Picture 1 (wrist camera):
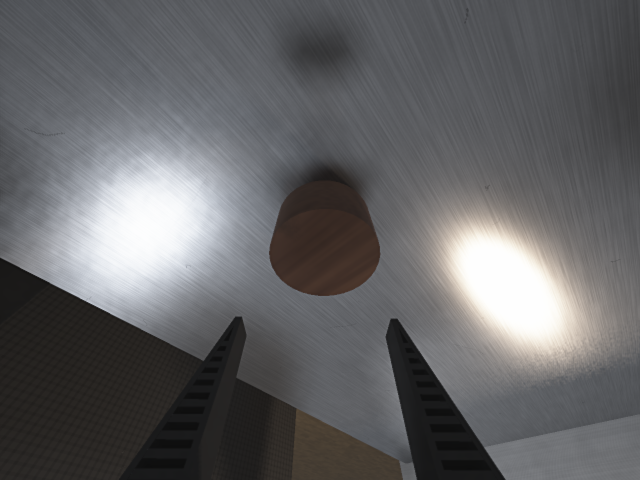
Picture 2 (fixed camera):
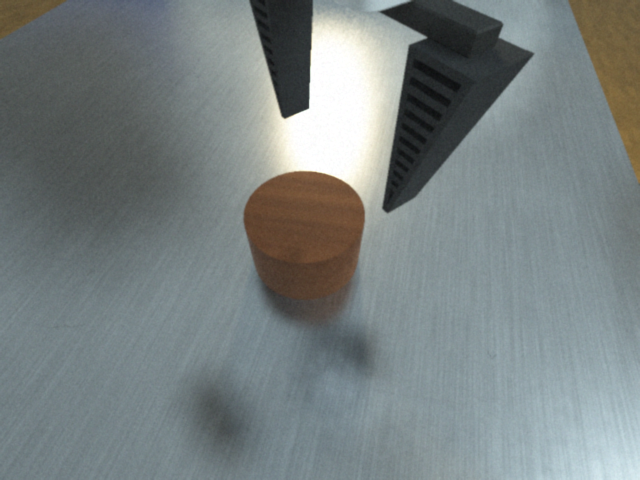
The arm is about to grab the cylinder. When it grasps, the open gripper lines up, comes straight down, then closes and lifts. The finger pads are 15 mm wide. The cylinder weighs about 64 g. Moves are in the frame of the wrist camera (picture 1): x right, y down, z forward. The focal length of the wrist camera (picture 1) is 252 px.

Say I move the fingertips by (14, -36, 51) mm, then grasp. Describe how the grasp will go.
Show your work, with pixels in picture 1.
Open fingertips: (285, 249) and (387, 250)
Their height above the table: 6 mm
Way in: a finger hits the cylinder at (276, 273).
Answer: A finger hits the cylinder on the way in.
